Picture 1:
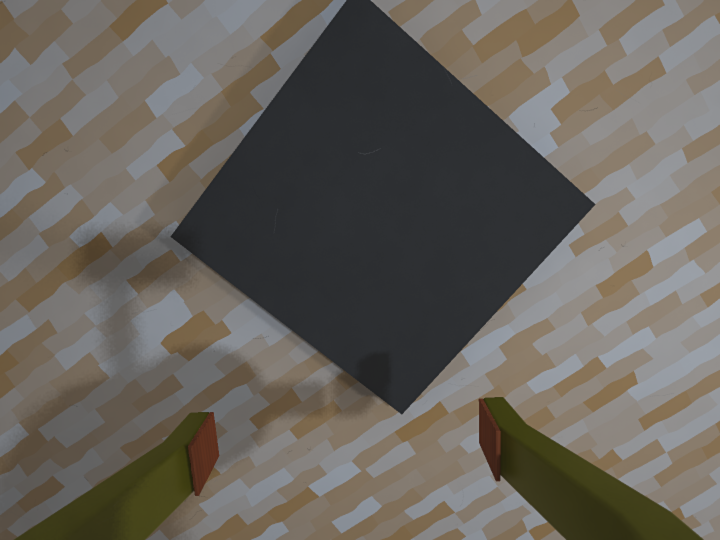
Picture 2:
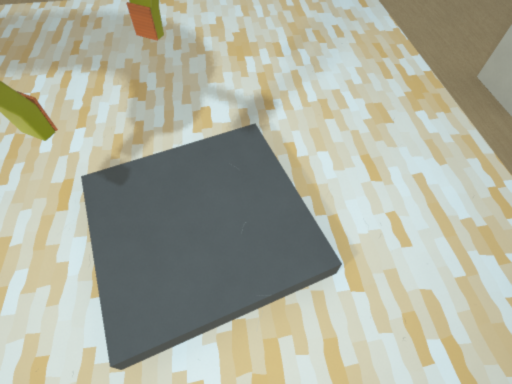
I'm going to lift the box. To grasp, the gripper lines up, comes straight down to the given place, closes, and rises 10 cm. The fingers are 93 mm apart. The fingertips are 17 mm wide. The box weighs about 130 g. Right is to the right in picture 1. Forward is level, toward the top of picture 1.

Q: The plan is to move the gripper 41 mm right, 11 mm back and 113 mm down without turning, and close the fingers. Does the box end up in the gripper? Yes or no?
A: No

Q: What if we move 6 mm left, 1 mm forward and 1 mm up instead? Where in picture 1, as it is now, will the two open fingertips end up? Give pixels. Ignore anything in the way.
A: (199, 432) and (462, 419)
